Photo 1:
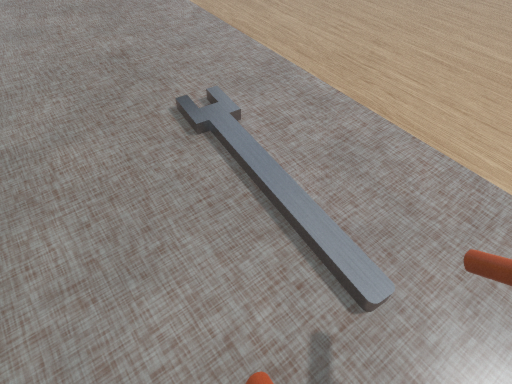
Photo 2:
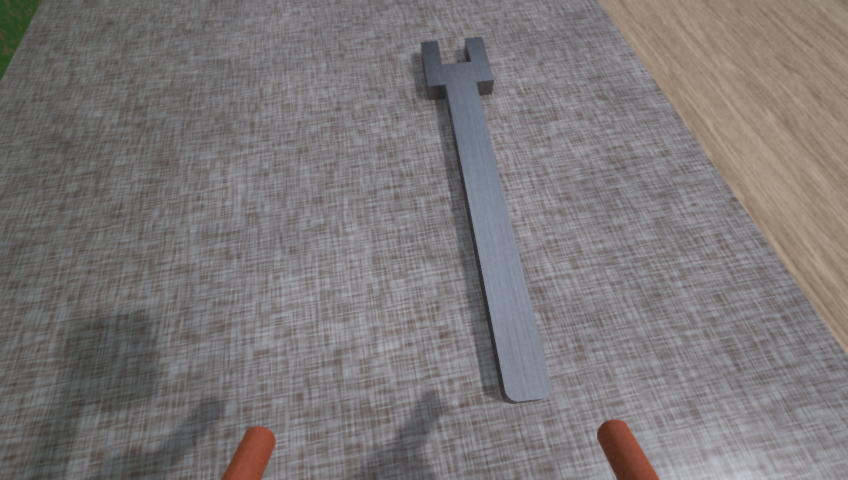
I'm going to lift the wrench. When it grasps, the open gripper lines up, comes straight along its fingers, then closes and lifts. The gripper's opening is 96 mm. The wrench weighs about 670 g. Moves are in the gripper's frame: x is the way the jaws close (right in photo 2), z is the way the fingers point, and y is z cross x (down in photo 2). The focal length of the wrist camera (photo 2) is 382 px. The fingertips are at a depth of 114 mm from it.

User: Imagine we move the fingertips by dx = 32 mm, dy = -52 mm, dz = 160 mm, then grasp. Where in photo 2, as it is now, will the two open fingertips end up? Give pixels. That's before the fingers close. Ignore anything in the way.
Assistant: (403, 163) and (554, 159)

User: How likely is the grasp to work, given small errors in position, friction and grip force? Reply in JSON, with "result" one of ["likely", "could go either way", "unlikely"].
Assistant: {"result": "likely"}

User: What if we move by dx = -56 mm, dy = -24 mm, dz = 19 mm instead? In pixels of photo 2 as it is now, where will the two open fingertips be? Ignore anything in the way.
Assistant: (112, 338) and (406, 332)

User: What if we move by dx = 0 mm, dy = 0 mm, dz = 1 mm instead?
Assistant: (276, 436) and (595, 430)

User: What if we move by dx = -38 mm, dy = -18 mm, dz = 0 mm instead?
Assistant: (132, 393) and (469, 386)

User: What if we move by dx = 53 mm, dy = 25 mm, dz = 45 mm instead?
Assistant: (445, 389) and (668, 384)
